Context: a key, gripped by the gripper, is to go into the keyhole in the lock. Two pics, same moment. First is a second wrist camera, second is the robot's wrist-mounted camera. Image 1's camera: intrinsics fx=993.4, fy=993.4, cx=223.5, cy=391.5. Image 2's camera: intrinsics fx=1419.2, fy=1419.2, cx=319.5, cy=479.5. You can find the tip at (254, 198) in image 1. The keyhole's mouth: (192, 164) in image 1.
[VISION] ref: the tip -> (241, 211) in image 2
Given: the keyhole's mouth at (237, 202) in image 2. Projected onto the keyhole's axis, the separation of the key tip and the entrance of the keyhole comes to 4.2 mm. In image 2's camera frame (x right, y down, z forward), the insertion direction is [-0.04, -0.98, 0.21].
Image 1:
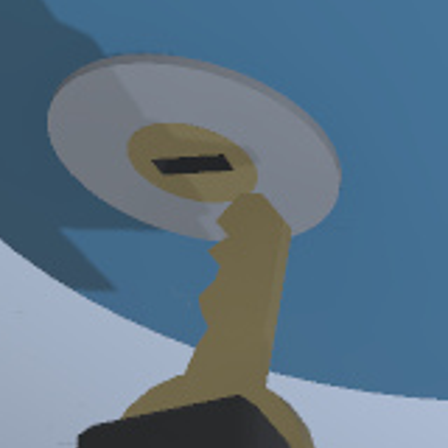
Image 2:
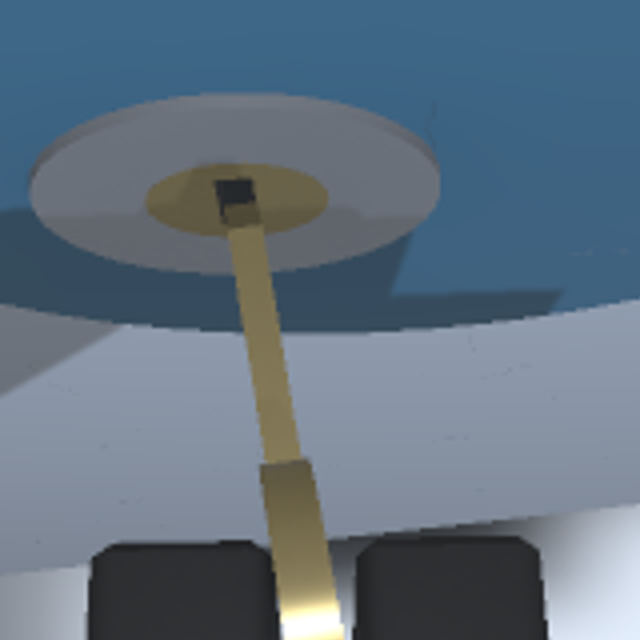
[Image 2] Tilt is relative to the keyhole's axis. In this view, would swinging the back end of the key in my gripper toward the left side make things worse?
No

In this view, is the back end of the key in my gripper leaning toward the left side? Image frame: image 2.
No

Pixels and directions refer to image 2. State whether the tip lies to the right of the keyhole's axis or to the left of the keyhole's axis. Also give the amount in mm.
0 mm
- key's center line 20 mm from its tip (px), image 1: (221, 385)
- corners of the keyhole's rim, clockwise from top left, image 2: (213, 179), (252, 177), (259, 223), (222, 224)
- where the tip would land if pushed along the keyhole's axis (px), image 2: (239, 157)
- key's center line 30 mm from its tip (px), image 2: (309, 621)
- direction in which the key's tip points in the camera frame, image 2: [-0.17, -0.96, 0.21]

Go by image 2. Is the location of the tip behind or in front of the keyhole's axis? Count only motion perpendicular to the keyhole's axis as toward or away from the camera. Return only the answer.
in front

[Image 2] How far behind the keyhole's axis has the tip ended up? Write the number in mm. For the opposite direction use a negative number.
-8
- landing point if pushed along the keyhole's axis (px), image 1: (263, 164)
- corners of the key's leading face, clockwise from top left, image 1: (239, 193), (261, 192), (270, 203), (248, 204)
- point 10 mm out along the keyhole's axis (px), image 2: (241, 324)
